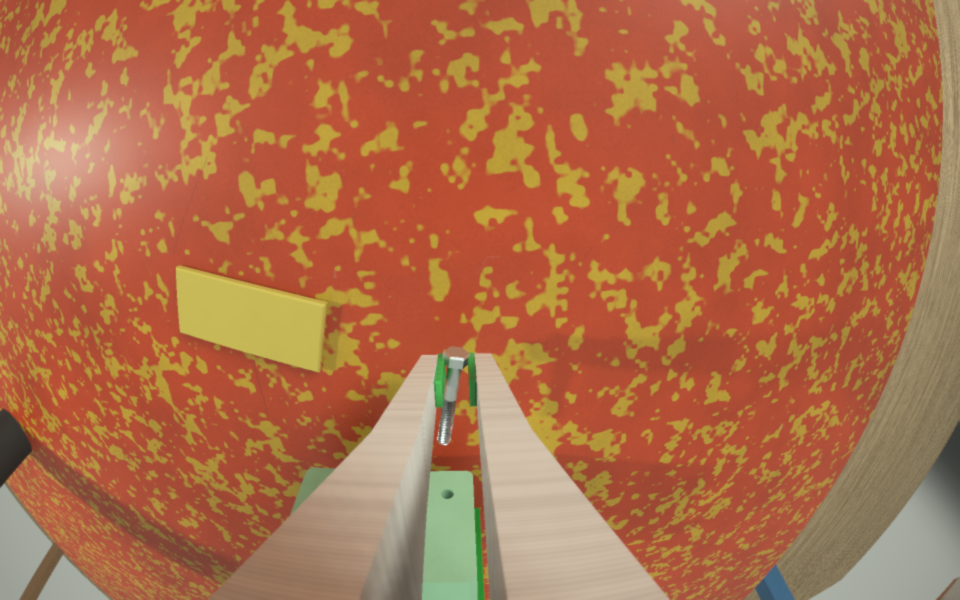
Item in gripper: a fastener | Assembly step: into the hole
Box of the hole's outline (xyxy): [440, 489, 453, 498]
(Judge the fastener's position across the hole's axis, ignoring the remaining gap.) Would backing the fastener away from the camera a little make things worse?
Yes
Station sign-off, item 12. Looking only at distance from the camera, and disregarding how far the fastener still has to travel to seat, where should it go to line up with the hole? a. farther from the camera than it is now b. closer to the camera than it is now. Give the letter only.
b
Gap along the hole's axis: 19.8 mm
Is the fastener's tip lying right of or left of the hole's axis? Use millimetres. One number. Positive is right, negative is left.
+0.4
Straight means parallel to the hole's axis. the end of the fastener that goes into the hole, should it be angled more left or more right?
right
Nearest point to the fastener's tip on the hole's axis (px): [443, 452]
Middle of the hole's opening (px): [447, 494]
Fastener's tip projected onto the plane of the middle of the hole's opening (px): [447, 482]
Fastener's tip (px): [443, 440]
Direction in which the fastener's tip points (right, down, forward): [-0.15, 0.90, 0.40]
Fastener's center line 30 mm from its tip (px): [456, 357]
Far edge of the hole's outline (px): [446, 489]
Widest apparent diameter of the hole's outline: 13 px
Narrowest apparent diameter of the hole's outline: 10 px
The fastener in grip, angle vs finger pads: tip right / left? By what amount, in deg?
Left, 10°
